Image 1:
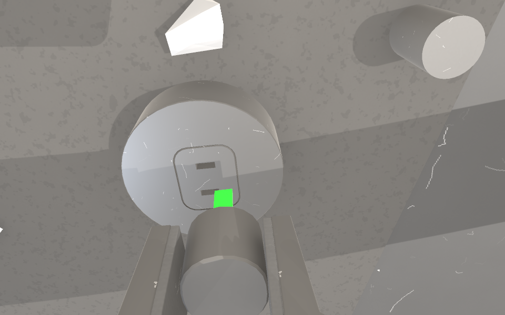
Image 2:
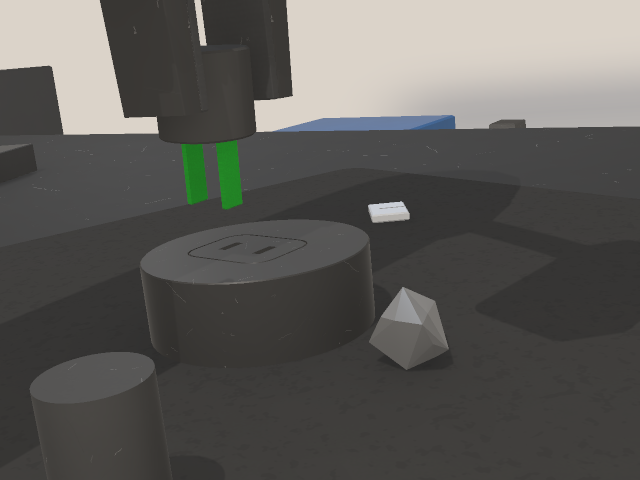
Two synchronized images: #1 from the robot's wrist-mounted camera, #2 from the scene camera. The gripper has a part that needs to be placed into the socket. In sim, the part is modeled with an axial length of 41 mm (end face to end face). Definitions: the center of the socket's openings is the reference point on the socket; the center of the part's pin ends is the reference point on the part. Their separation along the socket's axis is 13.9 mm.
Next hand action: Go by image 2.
Tilt the part's tail end 3° away from the camera, pivoting on its leading end. Move the part 7.3 mm right and 2.8 mm away from the camera. Then guide it straight in.
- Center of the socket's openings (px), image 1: (207, 179)
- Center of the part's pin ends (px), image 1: (226, 205)
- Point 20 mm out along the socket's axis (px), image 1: (204, 211)
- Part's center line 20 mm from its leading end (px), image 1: (225, 241)
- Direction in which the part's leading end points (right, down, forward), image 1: [-0.06, -0.45, 0.89]
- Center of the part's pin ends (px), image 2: (215, 204)
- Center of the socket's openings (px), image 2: (247, 248)
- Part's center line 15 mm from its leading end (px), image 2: (209, 149)
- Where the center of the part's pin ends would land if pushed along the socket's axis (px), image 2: (221, 253)
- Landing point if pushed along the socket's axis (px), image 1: (226, 184)
